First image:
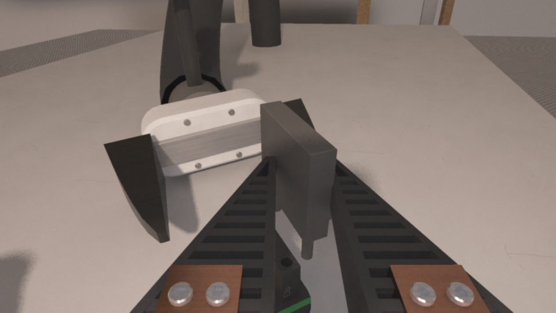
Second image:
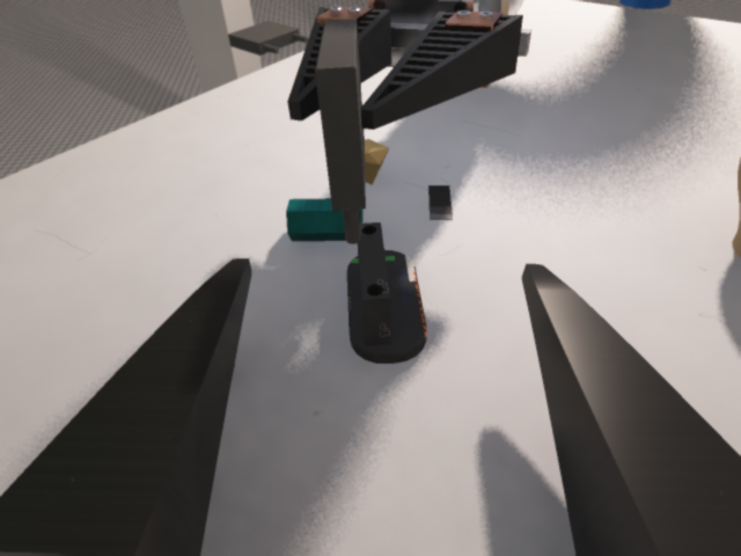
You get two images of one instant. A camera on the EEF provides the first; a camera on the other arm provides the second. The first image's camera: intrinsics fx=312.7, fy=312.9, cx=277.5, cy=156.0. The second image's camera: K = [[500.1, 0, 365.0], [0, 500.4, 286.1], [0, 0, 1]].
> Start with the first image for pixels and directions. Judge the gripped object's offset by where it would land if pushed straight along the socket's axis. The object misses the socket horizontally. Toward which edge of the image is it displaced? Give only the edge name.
right
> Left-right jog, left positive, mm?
9.2 mm
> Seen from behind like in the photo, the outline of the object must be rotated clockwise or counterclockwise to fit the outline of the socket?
counterclockwise
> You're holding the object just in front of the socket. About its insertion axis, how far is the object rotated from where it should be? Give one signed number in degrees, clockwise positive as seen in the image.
+2°
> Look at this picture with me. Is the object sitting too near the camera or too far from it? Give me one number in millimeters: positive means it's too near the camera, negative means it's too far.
+7.2 mm
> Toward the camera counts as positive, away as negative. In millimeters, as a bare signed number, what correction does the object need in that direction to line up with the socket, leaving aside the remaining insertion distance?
-7.2
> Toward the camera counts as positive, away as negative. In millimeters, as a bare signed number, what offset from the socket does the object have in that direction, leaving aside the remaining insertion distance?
7.2
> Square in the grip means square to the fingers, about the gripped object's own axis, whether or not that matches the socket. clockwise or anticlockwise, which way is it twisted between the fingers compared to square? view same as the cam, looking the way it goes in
anticlockwise
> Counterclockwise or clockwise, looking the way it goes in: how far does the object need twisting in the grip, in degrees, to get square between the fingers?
clockwise, 24 degrees
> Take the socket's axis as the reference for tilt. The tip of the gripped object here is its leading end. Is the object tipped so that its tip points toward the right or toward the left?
Its tip points toward the left.
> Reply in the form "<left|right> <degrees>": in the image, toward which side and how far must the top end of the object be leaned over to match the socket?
left 2
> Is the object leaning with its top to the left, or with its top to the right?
Top to the right
